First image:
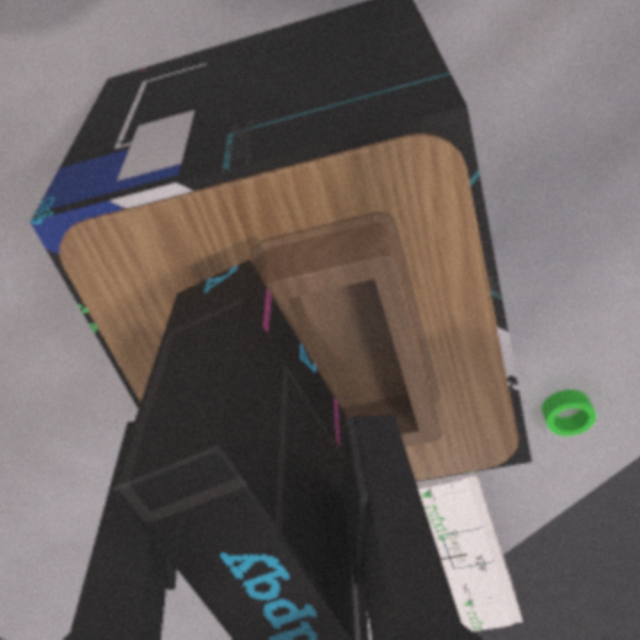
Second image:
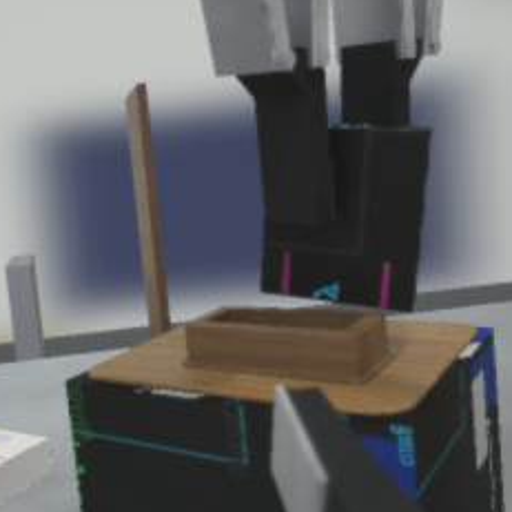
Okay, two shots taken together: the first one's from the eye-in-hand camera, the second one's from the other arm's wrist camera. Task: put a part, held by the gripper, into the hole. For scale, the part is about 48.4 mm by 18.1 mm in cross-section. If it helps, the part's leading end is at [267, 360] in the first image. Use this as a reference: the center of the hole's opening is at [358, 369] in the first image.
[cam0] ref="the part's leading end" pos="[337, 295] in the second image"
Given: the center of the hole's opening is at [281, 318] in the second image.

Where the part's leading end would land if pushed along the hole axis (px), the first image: [267, 347]
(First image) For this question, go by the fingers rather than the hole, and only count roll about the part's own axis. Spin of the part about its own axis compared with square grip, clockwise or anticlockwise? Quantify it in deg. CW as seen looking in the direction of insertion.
Anticlockwise, 28°
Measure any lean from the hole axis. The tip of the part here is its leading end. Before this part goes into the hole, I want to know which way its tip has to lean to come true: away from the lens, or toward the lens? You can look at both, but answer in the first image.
Toward the lens
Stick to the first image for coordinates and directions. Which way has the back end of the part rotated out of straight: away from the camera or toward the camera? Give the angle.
Toward the camera, 9°
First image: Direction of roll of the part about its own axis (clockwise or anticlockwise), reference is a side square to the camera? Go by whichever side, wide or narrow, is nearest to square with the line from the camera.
Anticlockwise
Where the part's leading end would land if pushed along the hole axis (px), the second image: [338, 307]
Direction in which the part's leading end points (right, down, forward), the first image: [0.07, -0.39, 0.92]
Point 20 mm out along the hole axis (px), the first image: [366, 438]
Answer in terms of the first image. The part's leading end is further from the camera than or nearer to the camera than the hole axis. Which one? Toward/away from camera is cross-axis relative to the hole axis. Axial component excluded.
Nearer
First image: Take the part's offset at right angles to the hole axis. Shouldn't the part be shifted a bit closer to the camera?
No
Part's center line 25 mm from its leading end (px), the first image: [260, 436]
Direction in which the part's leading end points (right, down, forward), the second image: [-0.01, 0.98, 0.21]
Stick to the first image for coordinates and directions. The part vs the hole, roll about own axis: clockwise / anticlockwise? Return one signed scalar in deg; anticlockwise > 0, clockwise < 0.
12
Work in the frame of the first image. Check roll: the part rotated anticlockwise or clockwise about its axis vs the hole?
Anticlockwise
